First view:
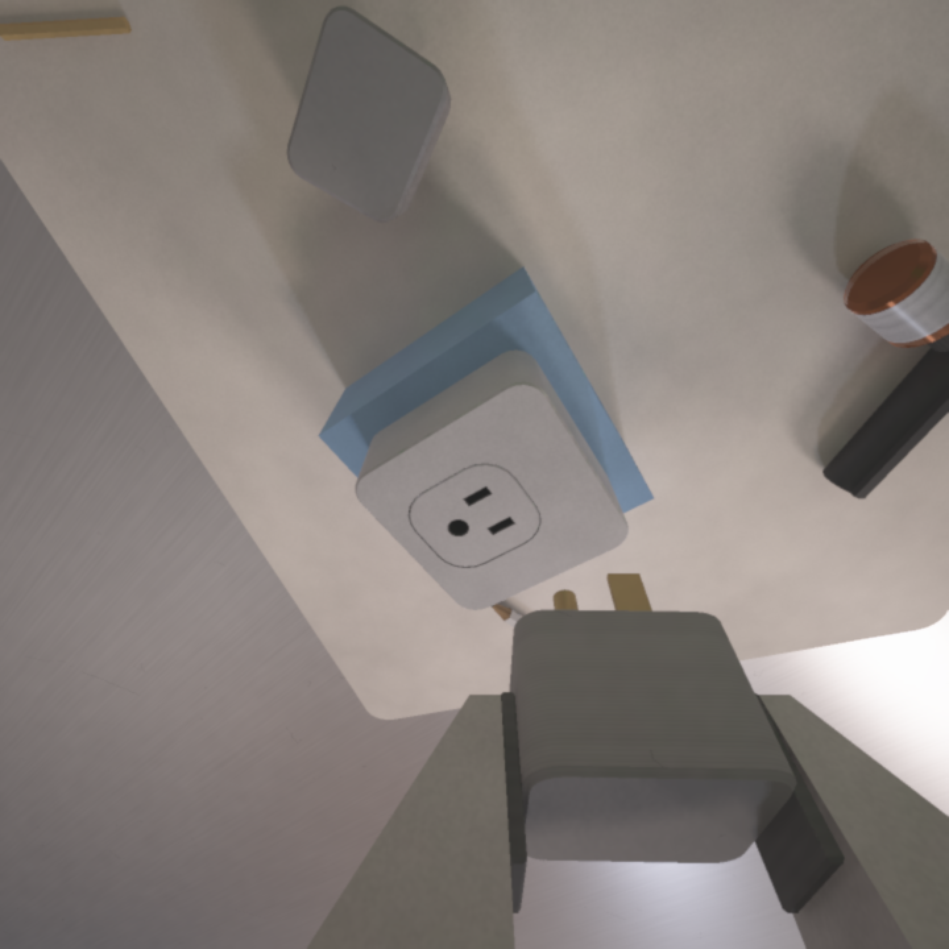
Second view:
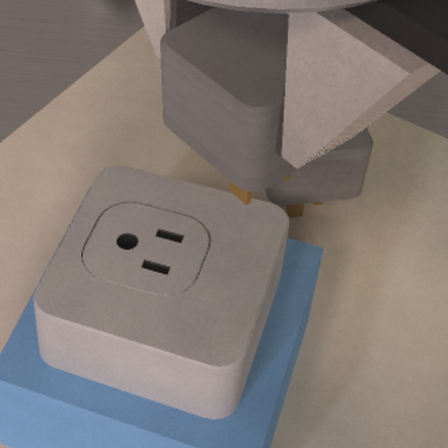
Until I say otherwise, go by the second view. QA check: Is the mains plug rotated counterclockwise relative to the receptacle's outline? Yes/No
No
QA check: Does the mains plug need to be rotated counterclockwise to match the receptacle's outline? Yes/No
Yes
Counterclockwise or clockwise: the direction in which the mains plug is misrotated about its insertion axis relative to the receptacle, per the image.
clockwise
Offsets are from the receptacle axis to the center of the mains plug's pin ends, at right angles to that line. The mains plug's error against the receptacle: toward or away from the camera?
Toward
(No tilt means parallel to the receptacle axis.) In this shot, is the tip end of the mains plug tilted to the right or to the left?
It's tilted to the right.
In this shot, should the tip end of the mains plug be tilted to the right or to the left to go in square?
It should be tilted to the left.
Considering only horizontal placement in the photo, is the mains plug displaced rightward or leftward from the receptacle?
It's displaced rightward.
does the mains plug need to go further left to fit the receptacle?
yes
